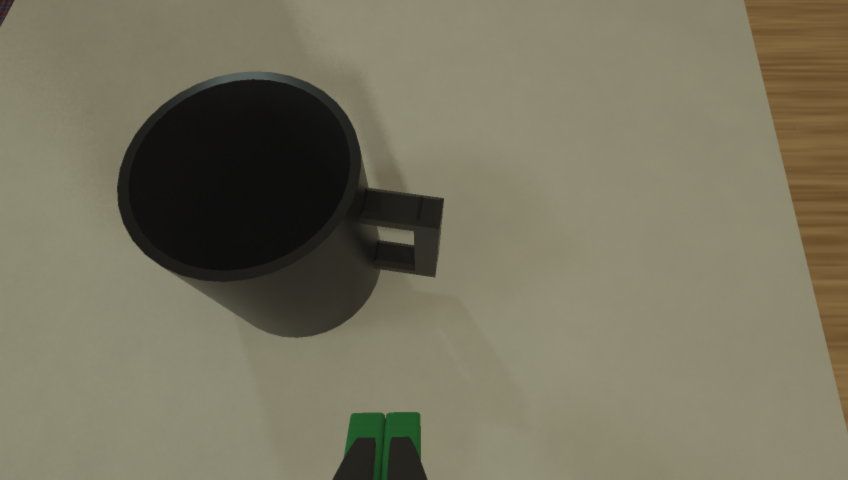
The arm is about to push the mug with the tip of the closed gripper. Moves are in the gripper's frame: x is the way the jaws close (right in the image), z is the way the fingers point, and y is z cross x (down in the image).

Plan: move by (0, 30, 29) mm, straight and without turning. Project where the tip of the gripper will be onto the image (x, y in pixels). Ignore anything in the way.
(394, 433)

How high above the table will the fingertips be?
35 mm

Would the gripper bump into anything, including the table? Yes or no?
No

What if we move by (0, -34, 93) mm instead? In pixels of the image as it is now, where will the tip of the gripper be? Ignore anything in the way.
(395, 206)

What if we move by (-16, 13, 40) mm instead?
(350, 374)

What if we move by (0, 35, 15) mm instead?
(393, 474)

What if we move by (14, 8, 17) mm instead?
(433, 409)

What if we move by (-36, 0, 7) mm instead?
(268, 416)
